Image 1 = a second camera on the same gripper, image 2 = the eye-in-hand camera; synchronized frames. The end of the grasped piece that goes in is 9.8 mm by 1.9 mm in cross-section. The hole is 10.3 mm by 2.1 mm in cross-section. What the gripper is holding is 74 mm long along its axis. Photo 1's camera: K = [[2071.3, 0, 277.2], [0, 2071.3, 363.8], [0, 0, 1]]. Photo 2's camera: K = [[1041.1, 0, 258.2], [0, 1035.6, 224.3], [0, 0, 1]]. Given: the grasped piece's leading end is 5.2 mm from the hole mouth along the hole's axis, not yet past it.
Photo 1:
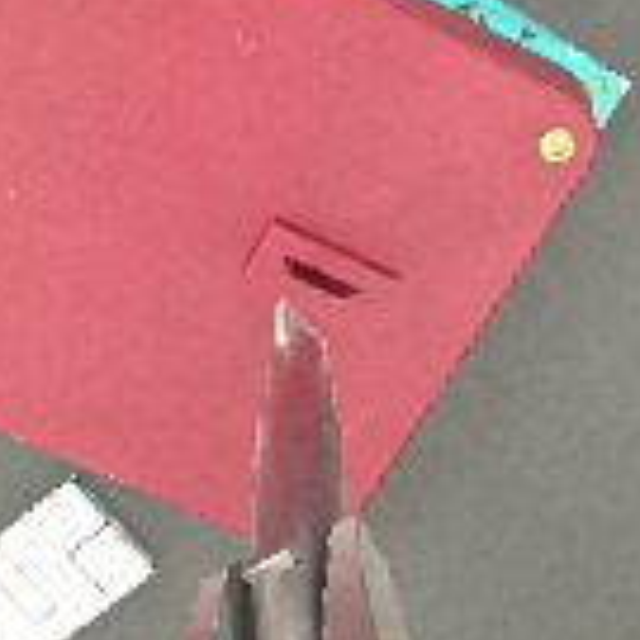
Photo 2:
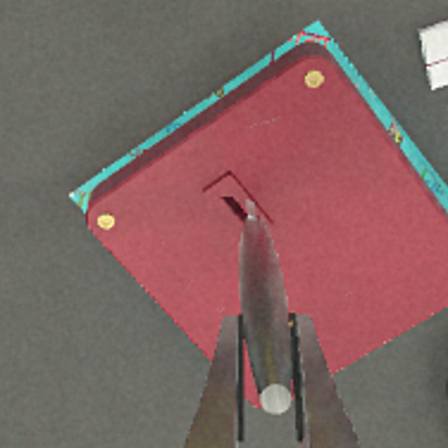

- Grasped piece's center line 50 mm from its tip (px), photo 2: [266, 327]
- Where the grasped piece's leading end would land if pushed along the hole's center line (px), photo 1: [299, 301]
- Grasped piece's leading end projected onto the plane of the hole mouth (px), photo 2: [252, 205]
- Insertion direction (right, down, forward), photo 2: [-0.03, -0.47, 0.88]
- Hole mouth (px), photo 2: [237, 210]
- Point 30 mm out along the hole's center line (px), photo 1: [327, 415]

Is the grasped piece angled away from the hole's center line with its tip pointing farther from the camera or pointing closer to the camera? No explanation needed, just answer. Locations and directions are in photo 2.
Farther

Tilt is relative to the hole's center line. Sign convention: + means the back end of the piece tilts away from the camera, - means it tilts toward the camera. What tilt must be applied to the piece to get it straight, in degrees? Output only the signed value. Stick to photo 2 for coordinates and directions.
+2
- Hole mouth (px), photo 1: [321, 282]

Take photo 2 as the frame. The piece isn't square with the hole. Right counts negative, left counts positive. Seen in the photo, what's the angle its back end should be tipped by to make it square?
2°

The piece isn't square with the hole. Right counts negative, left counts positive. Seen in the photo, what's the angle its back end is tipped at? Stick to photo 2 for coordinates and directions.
-2°

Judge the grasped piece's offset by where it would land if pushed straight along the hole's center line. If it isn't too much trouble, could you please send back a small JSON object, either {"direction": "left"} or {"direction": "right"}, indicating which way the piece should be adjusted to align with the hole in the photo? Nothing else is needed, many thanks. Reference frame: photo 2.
{"direction": "left"}
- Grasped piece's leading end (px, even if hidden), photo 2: [252, 215]
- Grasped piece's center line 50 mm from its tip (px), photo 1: [300, 591]
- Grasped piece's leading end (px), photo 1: [299, 323]
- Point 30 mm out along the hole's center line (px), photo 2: [239, 273]

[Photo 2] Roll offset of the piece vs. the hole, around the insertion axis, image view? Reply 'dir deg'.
cw 28

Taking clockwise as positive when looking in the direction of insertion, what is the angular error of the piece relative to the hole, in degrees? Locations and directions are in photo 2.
28°

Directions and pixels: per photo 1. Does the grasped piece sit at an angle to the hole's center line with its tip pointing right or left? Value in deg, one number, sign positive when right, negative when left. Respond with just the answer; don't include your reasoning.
+1

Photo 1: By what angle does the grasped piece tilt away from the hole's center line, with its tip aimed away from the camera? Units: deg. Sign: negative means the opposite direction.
-2

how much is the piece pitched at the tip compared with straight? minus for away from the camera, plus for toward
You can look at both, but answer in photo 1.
+2°
